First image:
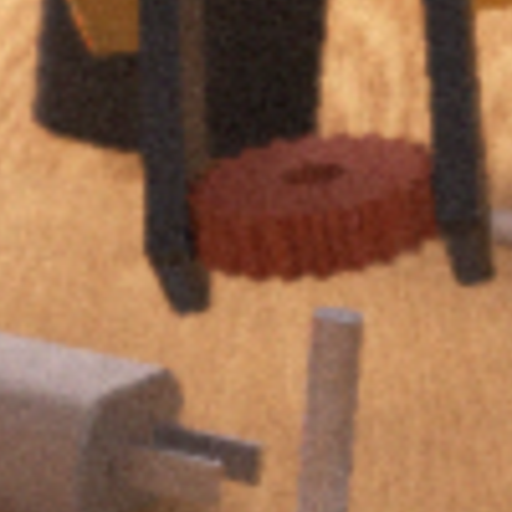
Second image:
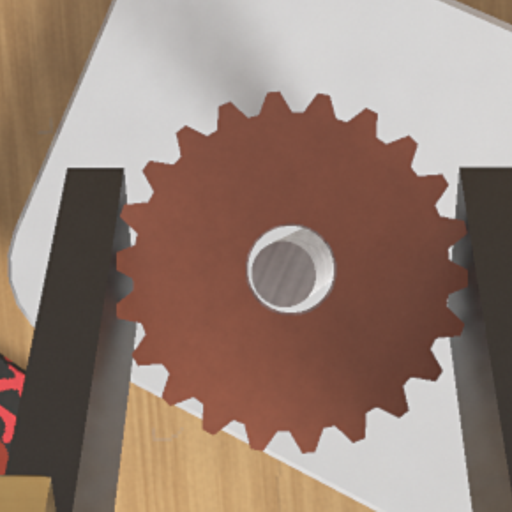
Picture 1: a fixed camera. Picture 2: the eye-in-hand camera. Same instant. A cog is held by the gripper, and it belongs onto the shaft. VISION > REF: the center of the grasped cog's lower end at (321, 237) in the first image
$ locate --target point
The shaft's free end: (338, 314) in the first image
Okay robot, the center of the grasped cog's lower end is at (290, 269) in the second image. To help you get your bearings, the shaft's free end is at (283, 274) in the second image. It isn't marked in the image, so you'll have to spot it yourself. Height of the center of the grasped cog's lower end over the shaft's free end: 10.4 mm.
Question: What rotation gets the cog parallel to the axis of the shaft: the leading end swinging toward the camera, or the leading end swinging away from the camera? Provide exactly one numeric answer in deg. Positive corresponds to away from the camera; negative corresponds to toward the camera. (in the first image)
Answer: -6
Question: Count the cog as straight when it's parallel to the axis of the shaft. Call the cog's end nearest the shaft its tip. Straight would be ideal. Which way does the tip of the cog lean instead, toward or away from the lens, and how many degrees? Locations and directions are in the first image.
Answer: Away from the lens, 6°
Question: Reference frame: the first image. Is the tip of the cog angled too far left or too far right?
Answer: Too far right
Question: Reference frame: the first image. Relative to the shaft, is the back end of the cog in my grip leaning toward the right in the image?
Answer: No
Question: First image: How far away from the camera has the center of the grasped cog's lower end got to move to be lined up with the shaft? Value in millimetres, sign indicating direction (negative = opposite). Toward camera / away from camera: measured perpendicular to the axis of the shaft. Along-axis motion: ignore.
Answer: 1.7
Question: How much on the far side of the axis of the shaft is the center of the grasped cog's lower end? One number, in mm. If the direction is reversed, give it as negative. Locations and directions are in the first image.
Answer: -1.7
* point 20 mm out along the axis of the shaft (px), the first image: (350, 163)
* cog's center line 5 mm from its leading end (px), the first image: (316, 200)
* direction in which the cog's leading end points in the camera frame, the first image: [0.13, 0.98, 0.16]
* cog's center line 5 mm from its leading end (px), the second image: (290, 269)
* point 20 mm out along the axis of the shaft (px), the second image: (238, 301)
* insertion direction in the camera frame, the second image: [0.24, 0.00, 0.97]
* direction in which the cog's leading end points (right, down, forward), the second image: [0.04, 0.12, 0.99]
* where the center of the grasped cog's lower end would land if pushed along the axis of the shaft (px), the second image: (310, 256)
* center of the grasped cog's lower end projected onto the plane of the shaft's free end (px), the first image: (314, 315)
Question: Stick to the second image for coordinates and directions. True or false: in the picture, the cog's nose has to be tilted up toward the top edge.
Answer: True
